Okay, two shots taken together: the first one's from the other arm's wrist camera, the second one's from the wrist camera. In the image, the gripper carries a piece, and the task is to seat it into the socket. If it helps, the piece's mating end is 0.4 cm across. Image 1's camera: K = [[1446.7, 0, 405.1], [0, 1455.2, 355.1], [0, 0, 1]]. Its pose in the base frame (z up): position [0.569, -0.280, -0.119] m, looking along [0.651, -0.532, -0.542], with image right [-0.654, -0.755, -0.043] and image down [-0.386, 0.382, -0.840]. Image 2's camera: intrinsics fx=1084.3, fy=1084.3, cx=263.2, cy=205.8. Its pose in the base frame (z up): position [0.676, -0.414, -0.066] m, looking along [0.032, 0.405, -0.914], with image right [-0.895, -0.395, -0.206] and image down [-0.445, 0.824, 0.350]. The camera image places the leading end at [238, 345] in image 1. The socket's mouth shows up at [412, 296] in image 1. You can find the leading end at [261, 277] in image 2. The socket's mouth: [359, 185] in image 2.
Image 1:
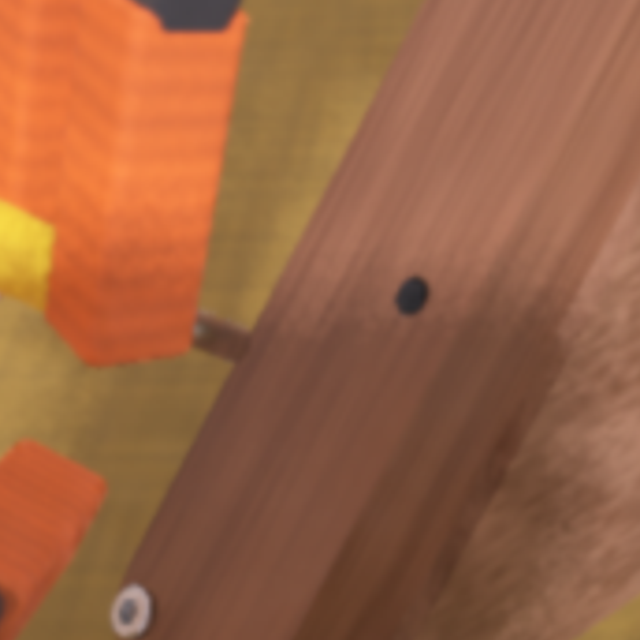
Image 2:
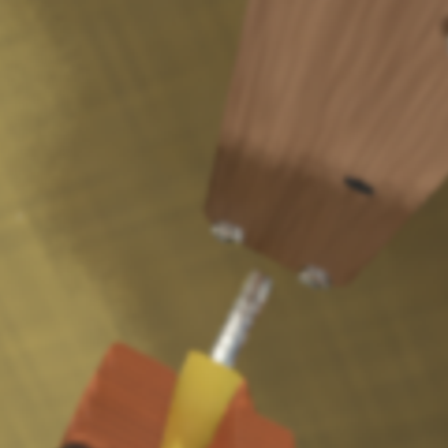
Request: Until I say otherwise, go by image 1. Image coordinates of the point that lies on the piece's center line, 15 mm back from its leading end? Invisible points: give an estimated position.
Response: [128, 300]

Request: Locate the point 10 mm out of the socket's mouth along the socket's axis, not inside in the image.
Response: [352, 266]

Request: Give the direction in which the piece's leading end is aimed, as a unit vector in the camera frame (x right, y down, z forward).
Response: [0.60, 0.27, 0.75]

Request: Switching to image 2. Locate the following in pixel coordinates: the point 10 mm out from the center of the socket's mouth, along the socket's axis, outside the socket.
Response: [326, 253]

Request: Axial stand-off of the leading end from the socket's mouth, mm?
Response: 13.4 mm

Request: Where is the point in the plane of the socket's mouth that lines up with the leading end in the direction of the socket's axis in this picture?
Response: [303, 193]

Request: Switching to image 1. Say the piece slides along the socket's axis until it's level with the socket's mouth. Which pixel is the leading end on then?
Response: [322, 379]

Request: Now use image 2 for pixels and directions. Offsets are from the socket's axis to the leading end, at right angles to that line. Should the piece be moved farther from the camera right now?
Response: No

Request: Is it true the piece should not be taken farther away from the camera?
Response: Yes
